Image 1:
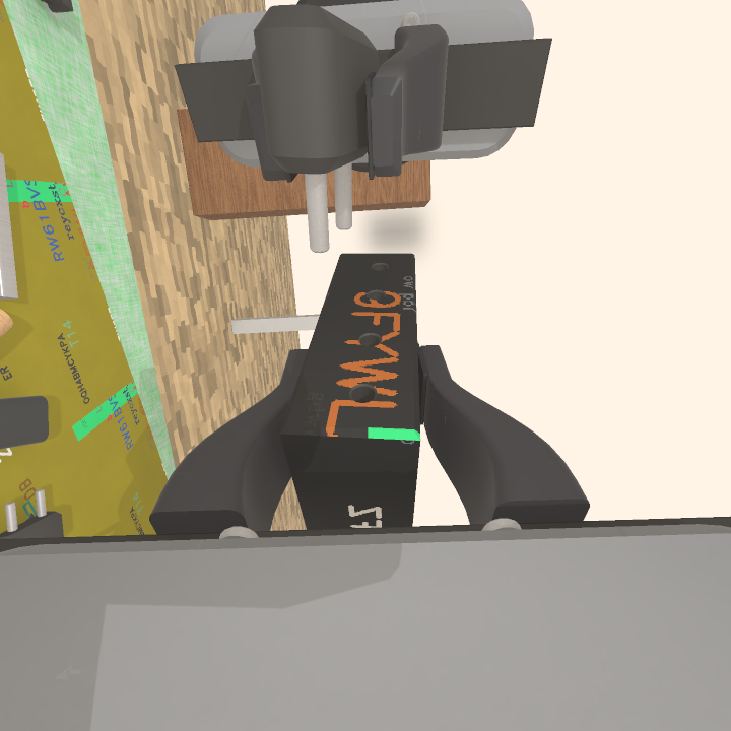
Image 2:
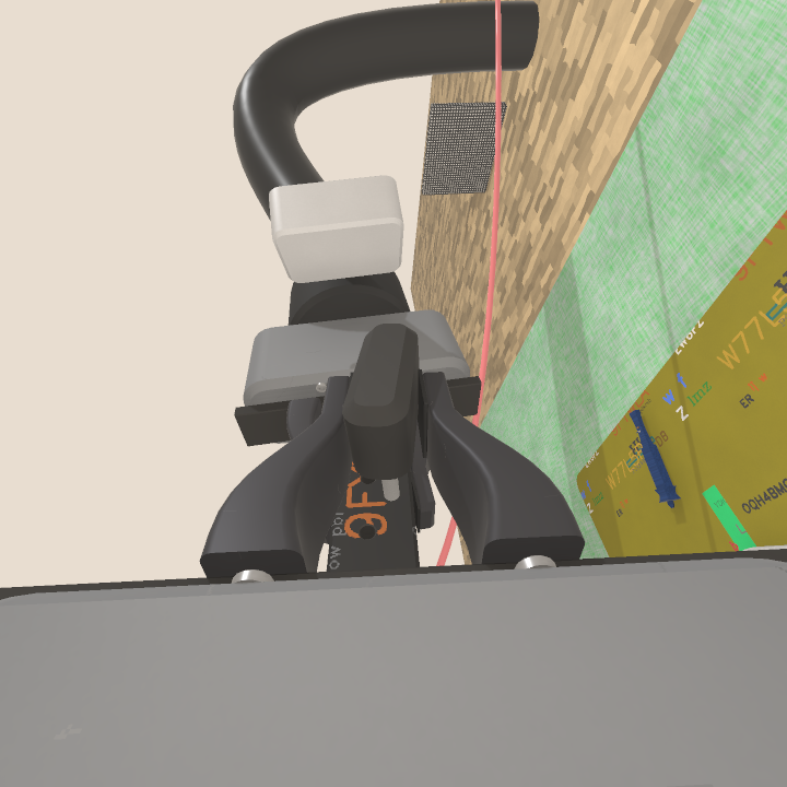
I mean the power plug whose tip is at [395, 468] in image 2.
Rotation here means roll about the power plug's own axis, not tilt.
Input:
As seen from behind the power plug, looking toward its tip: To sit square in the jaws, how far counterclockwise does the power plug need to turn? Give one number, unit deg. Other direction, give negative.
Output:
9

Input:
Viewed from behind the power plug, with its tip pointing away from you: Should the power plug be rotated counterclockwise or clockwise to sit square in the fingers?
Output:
counterclockwise

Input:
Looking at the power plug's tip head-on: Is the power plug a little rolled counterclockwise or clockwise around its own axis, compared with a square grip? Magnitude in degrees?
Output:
counterclockwise, 9°

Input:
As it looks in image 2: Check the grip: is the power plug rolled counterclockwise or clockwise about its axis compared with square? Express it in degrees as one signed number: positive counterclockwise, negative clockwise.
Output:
-9
